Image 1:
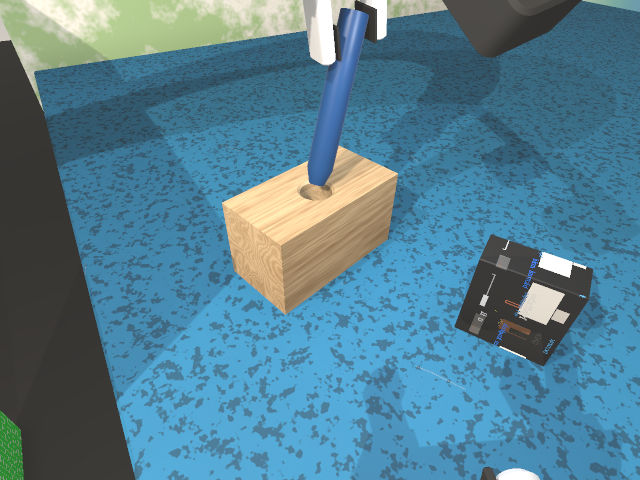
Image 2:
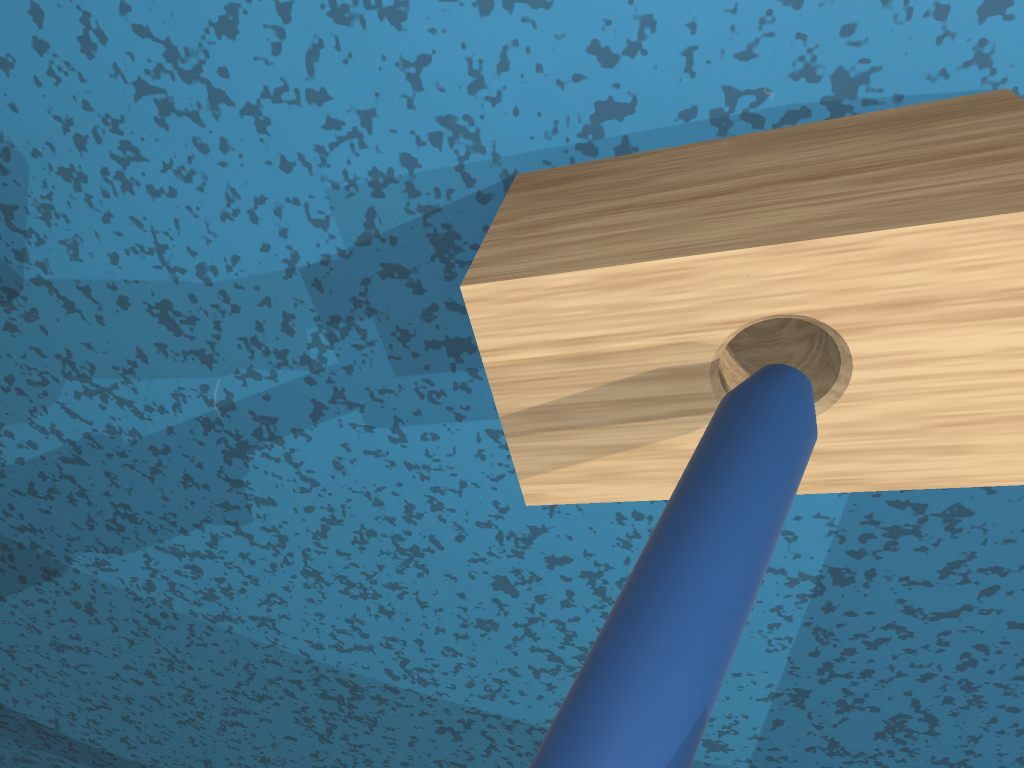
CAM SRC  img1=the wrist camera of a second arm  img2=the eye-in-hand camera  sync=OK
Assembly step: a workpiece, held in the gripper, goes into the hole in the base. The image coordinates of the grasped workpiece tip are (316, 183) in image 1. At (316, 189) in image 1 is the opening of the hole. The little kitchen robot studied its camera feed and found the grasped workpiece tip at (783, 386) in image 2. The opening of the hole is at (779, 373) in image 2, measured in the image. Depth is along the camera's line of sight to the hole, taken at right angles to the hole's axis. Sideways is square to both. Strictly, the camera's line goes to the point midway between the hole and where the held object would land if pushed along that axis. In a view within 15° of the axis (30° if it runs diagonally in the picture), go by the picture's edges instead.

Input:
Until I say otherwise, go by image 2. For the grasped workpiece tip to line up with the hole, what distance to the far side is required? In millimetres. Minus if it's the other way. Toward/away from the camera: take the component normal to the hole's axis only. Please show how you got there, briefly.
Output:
Image 2: leading end at (783, 386), hole at (779, 373)
Image 1: leading end at (316, 183), hole at (316, 189)
Let g be the gap along the axis, d the offset away from image 2's camera, and s the offset to the right in image 2
s ≈ 0.1 mm
In image 2 it looks 2.5 mm out along the axis: 0.57 g + 0.82 d = 2.5
In image 1 it looks 3.9 mm out along the axis: 0.83 g + 0.34 d - 0.44 s = 3.9
Solving: g = 4.9 mm, d = -0.4 mm
Answer: +0.4

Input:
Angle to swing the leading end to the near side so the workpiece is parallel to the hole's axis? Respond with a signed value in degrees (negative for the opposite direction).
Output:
-2

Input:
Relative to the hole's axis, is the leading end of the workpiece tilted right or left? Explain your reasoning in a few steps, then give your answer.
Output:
Leading end at (783, 386)
50 mm back along its center line: (679, 613)
If it were straight, that would be at (830, 617)
The difference has a component of 151.4 px left
At about 7.82 px/mm, that's 151.4 / 7.82 = 19.4 mm
Its tail end leans asin(19.4 / 50) = 23° that way, so its leading end points right
Answer: Right
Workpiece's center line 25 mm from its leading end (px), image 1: (324, 145)
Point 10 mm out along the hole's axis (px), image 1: (316, 176)
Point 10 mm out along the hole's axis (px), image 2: (786, 405)
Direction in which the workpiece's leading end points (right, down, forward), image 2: [0.51, -0.63, 0.58]
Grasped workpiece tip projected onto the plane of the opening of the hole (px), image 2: (779, 370)
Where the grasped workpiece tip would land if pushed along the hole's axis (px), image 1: (316, 189)
